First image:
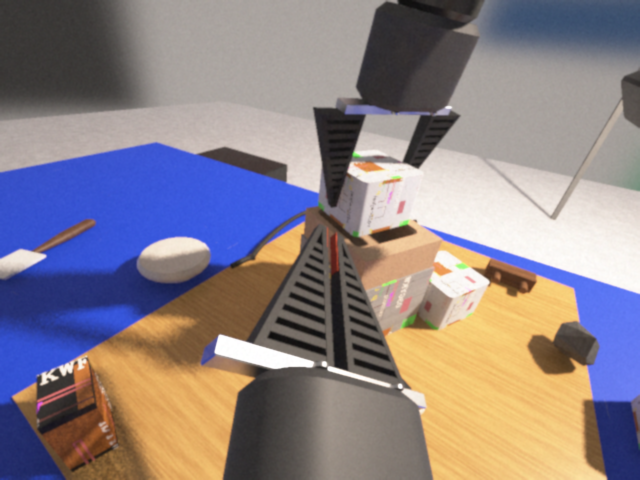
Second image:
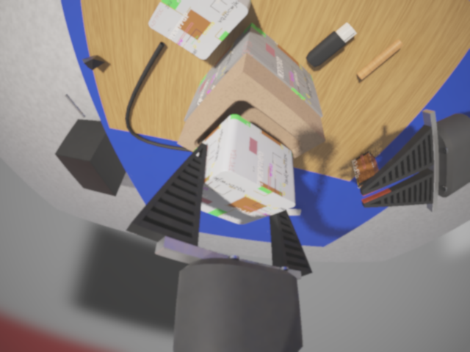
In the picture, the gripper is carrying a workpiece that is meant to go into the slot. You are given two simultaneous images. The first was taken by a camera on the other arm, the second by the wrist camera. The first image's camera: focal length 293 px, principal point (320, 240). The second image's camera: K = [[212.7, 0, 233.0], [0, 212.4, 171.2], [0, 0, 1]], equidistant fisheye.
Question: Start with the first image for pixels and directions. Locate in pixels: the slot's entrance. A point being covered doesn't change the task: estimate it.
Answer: (366, 221)
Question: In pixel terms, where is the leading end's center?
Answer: (362, 213)
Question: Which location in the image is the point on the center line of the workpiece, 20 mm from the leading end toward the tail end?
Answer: (366, 191)
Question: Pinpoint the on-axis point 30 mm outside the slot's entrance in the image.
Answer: (373, 188)
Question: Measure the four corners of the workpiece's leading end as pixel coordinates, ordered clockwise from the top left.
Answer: (315, 204), (367, 194), (411, 223), (354, 238)
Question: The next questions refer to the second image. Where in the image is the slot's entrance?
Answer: (246, 144)
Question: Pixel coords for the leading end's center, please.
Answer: (240, 153)
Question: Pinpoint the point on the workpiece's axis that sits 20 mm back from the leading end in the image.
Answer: (238, 174)
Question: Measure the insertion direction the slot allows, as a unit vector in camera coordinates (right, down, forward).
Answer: [0.12, -0.82, 0.56]
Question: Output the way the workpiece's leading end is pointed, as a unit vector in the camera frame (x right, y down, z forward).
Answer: [0.10, -0.83, 0.55]
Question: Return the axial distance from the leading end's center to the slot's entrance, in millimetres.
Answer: 4.0
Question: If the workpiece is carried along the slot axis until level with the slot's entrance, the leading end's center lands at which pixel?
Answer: (241, 149)
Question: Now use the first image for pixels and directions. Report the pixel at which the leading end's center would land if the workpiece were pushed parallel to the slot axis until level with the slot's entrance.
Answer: (361, 217)
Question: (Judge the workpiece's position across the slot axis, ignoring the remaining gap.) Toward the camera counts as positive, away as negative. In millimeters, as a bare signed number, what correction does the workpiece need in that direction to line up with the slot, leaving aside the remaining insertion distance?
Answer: 5.0
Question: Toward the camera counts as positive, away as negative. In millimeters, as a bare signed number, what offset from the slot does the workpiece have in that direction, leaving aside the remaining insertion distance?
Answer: -5.0
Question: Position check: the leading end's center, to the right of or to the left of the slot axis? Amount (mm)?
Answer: 5.0 mm left
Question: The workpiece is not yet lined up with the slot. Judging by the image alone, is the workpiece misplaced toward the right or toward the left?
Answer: Toward the left
